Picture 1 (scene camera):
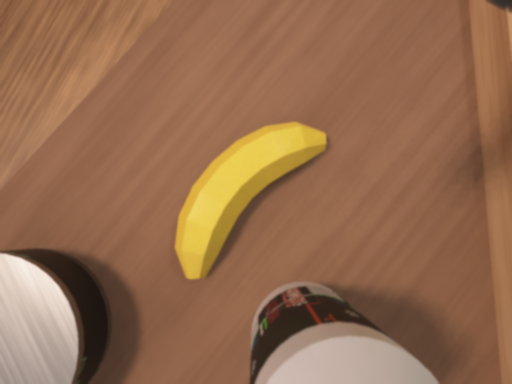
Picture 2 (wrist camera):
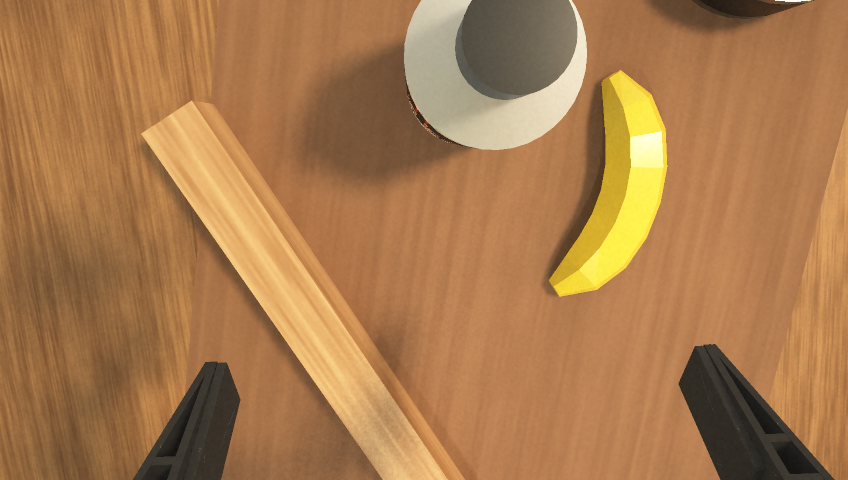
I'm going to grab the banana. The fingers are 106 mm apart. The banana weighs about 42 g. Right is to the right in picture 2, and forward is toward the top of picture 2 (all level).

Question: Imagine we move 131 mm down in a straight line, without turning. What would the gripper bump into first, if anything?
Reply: The bar
